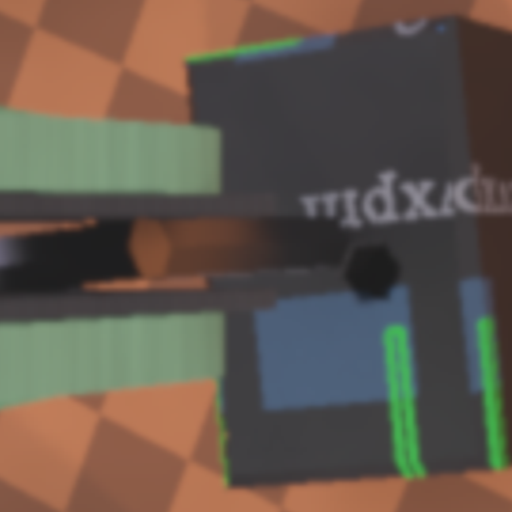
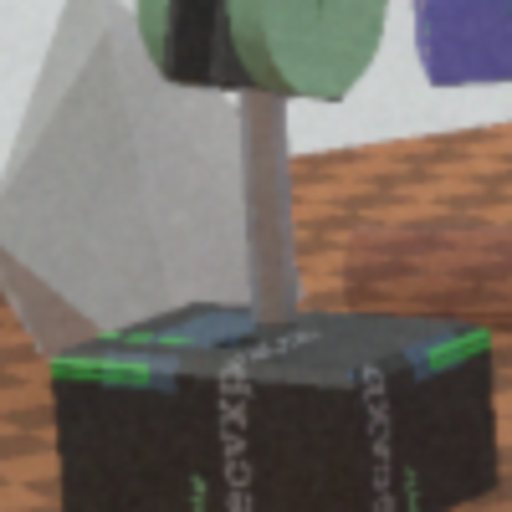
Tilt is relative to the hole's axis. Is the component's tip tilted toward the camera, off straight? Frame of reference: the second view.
Yes.

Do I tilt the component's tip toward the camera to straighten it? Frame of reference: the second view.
No.

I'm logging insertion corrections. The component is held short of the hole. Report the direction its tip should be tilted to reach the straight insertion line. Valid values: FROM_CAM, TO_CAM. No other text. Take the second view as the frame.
FROM_CAM

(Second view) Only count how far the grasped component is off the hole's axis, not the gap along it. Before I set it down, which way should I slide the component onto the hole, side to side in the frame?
Left

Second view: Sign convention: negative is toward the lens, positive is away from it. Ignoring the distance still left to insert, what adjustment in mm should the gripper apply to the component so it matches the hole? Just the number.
-0.8
